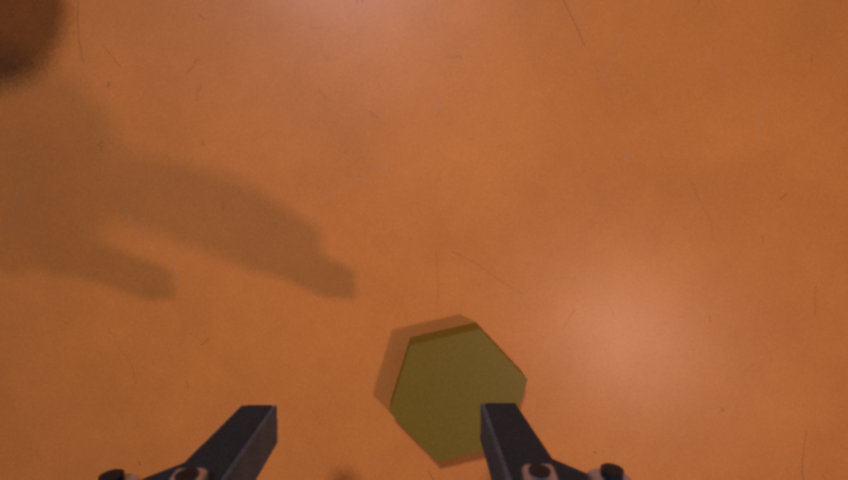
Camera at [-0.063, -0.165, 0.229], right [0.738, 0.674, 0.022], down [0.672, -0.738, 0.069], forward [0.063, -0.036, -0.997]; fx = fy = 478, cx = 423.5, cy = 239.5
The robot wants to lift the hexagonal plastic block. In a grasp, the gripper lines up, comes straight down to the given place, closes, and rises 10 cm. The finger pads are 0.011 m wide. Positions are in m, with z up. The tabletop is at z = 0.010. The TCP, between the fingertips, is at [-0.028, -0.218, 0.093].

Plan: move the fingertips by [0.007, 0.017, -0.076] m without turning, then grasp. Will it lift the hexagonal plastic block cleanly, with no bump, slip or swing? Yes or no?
No

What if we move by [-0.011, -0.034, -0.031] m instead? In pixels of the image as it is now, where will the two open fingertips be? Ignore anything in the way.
[214, 433] and [380, 431]

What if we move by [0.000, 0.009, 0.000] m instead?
[299, 400] and [502, 398]

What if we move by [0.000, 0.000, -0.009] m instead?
[285, 410] and [476, 409]
